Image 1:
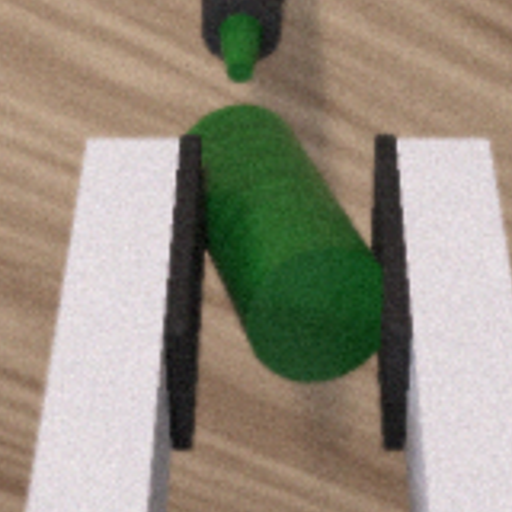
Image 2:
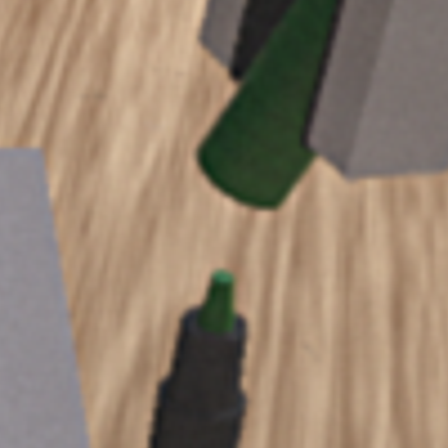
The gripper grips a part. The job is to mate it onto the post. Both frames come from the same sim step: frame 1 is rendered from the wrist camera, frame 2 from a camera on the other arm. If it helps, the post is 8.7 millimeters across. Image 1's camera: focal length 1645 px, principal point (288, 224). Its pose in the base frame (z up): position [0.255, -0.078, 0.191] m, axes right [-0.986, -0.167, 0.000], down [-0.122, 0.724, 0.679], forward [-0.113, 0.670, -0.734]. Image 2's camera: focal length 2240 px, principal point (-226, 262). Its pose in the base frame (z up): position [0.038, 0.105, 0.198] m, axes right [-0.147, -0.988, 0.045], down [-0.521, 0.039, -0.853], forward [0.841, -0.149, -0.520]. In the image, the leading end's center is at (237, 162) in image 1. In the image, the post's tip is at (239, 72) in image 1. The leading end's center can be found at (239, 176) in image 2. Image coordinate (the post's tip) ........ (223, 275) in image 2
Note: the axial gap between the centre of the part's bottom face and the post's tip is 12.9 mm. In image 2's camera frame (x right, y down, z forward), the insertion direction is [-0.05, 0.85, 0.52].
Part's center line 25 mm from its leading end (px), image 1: (308, 291)
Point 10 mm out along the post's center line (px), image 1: (237, 140)
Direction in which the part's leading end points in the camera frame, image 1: [-0.24, -0.43, 0.87]
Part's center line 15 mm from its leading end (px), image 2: (310, 74)
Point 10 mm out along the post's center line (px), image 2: (236, 199)
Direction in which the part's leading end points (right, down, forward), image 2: [-0.38, 0.70, 0.60]
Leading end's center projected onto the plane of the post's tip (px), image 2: (222, 275)
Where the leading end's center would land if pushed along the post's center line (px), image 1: (240, 74)
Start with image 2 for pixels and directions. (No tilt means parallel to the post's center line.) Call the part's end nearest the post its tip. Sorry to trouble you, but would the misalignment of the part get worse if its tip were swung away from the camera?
Yes
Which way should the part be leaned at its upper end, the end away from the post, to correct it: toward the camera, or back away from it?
Back away from it
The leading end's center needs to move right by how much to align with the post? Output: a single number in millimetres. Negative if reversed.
0.1
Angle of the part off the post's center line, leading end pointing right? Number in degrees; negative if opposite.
-21.5
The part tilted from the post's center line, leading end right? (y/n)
No
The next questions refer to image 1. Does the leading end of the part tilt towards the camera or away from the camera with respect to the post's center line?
Away
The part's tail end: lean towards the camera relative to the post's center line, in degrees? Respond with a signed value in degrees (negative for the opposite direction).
17.4
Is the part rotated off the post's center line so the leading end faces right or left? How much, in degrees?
Left, 13.2°
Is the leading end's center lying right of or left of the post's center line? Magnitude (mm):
0.0 mm
